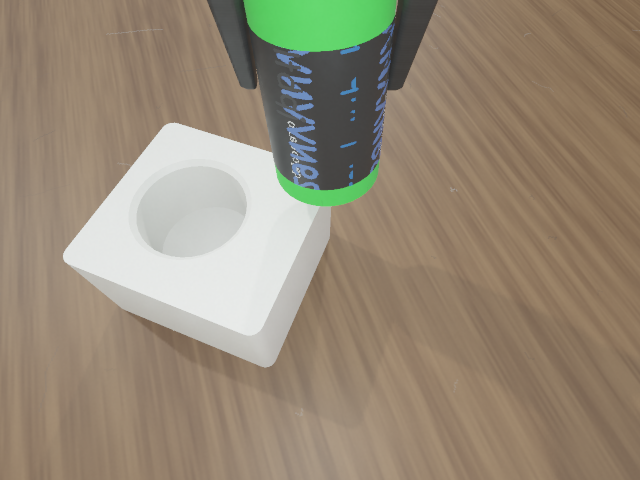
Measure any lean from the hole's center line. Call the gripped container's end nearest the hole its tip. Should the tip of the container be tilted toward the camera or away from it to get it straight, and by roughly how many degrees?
Away from the camera, 5°
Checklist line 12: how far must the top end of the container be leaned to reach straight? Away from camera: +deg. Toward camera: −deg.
-5°
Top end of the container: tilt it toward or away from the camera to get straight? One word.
toward
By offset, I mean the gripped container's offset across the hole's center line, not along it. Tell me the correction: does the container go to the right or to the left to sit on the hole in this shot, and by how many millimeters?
To the left, 40.6 millimeters
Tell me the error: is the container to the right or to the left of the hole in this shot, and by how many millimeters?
To the right, 40.6 millimeters
